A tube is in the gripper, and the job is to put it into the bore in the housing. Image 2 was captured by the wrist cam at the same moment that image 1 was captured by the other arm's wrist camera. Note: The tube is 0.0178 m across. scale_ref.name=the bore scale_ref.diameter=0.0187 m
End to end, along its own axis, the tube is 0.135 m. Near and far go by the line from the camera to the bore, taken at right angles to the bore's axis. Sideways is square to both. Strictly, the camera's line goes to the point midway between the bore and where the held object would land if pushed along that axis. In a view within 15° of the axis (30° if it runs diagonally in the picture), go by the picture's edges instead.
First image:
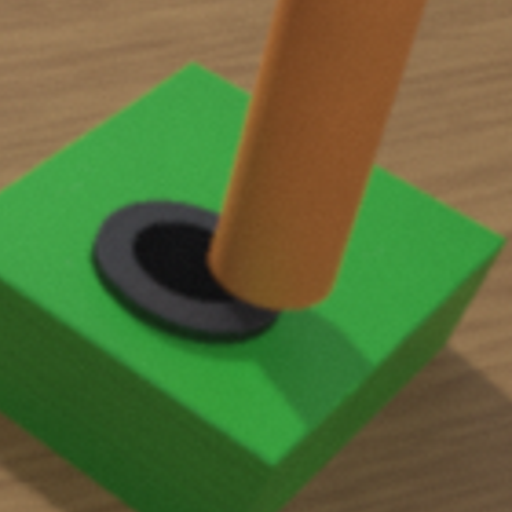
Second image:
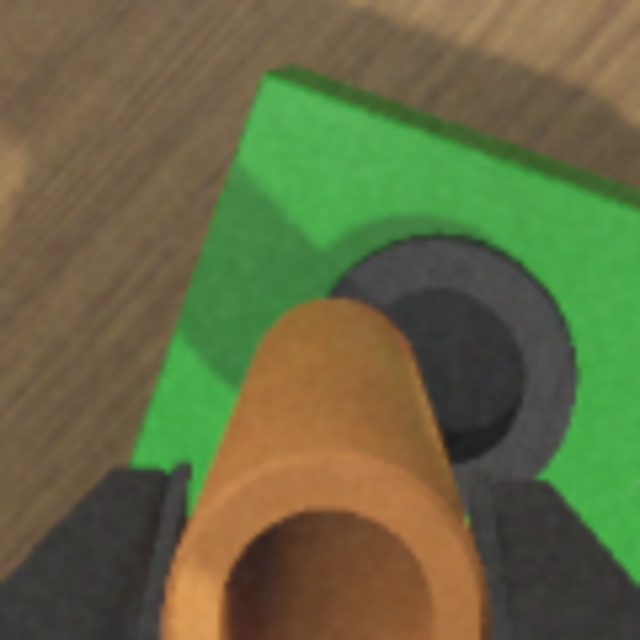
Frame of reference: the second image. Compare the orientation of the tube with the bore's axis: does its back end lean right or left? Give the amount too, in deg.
Right, 7°
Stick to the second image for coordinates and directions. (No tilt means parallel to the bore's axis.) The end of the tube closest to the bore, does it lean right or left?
It leans left.
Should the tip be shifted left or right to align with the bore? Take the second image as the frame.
Right
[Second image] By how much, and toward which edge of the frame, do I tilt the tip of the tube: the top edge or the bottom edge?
4° toward the top edge
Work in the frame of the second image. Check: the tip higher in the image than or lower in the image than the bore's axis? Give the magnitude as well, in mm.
0 mm
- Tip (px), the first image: (272, 267)
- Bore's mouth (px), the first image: (192, 260)
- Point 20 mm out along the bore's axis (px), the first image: (235, 162)
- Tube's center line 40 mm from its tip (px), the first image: (334, 56)
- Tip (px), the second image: (333, 384)
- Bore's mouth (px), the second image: (438, 377)
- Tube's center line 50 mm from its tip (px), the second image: (331, 439)
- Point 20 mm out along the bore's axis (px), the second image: (421, 408)
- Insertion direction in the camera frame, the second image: [0.13, 0.11, 0.99]
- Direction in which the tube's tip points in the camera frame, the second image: [0.01, 0.18, 0.98]
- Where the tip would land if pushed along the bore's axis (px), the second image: (337, 378)
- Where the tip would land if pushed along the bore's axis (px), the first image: (263, 286)
